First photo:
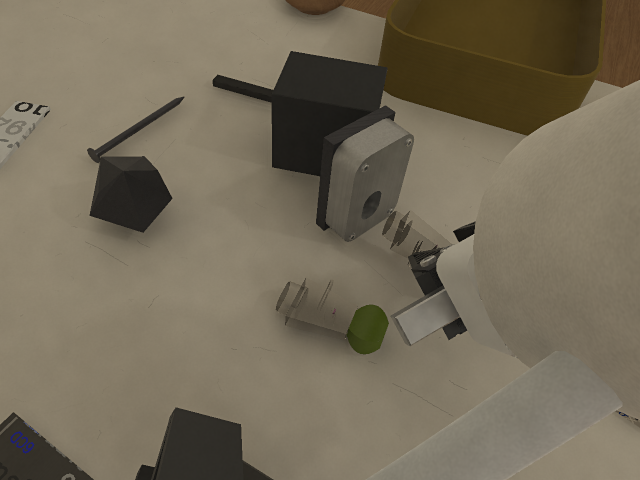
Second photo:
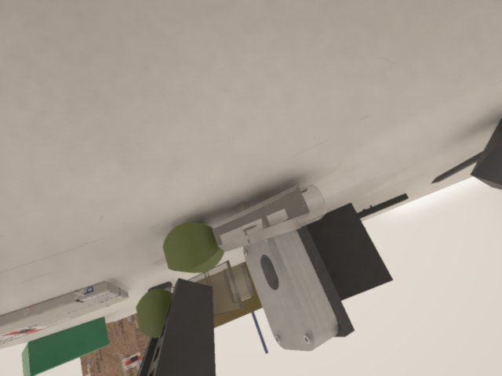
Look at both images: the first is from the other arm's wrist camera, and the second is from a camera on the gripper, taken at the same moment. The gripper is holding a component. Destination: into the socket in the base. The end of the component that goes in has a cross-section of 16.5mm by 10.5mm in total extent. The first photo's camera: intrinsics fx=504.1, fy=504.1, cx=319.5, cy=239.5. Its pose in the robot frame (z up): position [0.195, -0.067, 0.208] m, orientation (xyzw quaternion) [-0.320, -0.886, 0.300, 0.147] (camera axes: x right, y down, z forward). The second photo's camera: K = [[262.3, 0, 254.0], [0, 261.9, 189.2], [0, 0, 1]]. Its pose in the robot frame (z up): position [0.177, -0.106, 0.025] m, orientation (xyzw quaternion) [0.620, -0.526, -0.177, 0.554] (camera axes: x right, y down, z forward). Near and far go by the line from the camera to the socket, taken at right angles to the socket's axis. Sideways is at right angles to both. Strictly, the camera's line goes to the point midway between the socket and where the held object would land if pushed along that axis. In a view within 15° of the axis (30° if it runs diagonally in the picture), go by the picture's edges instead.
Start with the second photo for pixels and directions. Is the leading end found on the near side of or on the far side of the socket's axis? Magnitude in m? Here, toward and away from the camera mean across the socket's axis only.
Near side, 0.001 m

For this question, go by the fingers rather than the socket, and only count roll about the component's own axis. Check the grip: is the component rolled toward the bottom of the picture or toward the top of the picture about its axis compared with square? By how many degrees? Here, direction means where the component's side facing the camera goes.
Down, 19.4°

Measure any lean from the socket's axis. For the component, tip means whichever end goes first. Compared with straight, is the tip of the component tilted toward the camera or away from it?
The tip is tilted 9.9° toward the camera.

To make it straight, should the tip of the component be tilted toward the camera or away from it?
The tip should be tilted 9.9° away from the camera.

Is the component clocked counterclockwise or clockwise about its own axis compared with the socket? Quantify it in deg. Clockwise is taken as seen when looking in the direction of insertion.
Clockwise, 2.5°

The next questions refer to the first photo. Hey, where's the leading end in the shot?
[389, 223]

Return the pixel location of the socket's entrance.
[371, 205]

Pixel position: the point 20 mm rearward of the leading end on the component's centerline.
[423, 245]

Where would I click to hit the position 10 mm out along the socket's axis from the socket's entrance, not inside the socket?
[385, 217]

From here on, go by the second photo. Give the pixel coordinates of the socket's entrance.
[269, 272]

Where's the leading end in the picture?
[246, 279]

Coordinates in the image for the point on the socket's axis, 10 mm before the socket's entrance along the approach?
[252, 278]

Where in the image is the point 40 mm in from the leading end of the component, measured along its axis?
[162, 310]

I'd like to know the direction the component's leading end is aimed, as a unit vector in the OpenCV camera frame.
[0.91, -0.22, 0.35]

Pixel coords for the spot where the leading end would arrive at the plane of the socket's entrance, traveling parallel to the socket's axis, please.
[269, 270]

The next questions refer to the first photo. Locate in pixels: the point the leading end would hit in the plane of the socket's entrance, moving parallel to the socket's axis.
[369, 207]

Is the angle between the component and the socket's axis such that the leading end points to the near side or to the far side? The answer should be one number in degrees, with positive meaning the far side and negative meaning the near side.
-7.4

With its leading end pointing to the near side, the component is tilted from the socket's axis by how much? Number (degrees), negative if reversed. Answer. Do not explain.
+7.4
